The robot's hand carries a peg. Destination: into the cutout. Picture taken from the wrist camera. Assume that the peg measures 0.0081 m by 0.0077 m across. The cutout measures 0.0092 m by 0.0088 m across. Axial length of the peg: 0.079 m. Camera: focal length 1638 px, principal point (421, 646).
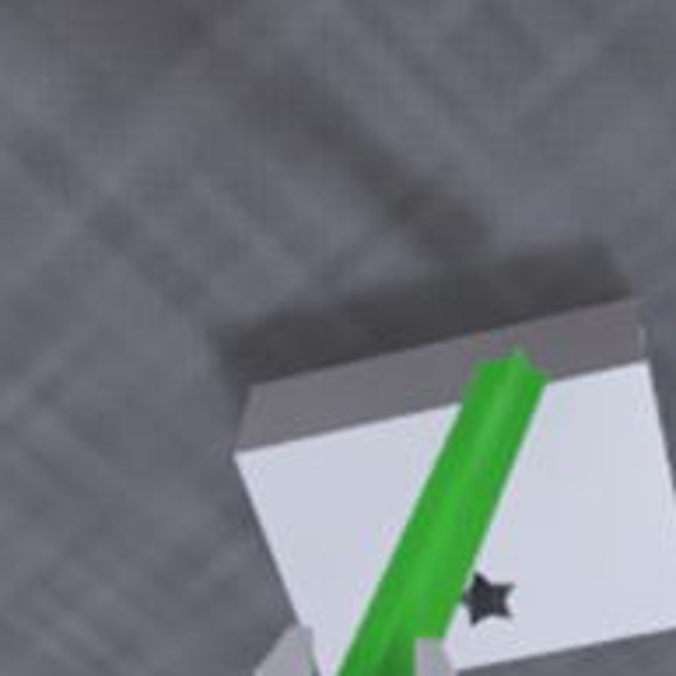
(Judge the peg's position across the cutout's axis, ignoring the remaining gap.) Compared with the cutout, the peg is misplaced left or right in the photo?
Right
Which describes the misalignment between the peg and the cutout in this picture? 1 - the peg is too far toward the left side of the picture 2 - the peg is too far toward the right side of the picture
2
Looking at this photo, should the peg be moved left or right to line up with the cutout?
It should be moved left.
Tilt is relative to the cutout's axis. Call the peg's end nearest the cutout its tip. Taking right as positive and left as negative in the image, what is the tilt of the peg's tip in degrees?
13°
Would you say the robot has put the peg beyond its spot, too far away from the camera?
No
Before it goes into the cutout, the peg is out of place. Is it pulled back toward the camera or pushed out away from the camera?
Pulled back
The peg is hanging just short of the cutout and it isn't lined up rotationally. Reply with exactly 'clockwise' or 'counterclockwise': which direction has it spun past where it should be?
clockwise
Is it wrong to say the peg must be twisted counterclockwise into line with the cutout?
No
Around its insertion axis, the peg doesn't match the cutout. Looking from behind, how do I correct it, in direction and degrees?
Counter-clockwise by 21°
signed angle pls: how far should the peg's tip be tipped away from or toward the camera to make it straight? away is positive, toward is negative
+3°
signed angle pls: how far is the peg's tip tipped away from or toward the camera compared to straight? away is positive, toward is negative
-3°
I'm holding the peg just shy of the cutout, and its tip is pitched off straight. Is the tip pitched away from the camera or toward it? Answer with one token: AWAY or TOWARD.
TOWARD
